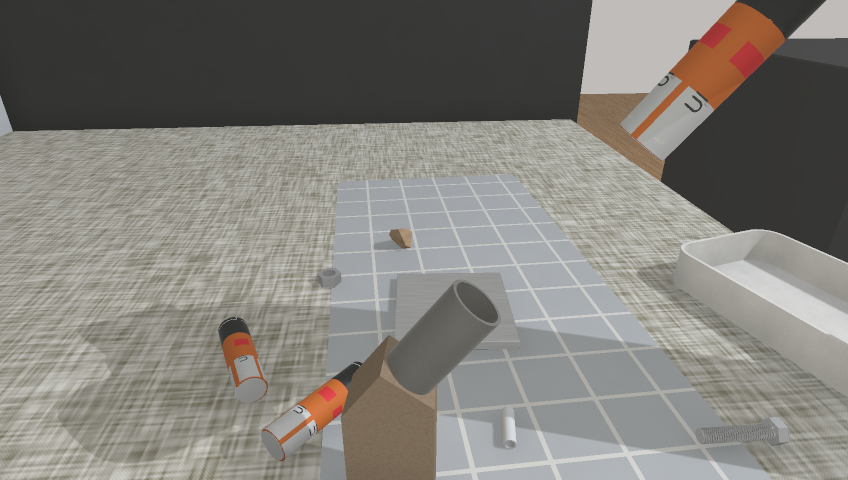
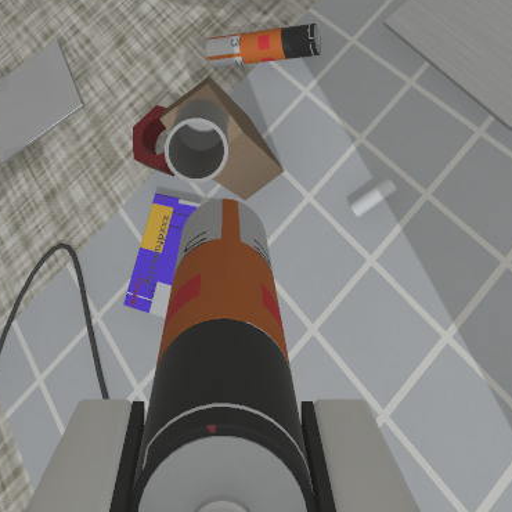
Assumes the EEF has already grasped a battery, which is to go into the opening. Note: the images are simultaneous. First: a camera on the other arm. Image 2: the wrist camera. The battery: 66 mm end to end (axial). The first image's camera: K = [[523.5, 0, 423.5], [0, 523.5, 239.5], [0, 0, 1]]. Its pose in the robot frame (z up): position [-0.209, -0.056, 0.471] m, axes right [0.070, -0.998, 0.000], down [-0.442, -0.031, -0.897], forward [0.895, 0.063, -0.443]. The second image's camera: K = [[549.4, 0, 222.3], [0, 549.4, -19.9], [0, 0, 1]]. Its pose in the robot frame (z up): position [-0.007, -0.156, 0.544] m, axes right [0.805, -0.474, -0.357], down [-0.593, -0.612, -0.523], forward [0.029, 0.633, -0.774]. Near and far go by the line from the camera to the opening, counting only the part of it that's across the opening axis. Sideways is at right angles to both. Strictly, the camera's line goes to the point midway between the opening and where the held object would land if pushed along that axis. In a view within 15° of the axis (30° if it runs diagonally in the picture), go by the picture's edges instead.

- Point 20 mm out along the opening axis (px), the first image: (513, 265)
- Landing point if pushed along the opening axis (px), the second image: (224, 149)
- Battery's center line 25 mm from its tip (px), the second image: (223, 303)
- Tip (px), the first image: (640, 143)
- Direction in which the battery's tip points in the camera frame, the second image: [0.00, 0.05, 1.00]
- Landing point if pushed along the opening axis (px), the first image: (488, 298)
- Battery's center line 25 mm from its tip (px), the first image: (701, 81)
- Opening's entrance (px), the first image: (477, 302)
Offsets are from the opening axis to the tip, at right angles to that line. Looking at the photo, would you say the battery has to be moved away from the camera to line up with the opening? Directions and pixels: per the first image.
No
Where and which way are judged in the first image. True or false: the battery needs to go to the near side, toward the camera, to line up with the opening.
True
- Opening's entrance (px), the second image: (196, 150)
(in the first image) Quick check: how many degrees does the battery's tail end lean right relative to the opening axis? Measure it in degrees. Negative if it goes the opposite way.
0
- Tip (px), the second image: (223, 241)
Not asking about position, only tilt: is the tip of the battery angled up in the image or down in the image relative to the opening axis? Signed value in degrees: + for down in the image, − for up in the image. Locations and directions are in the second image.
0
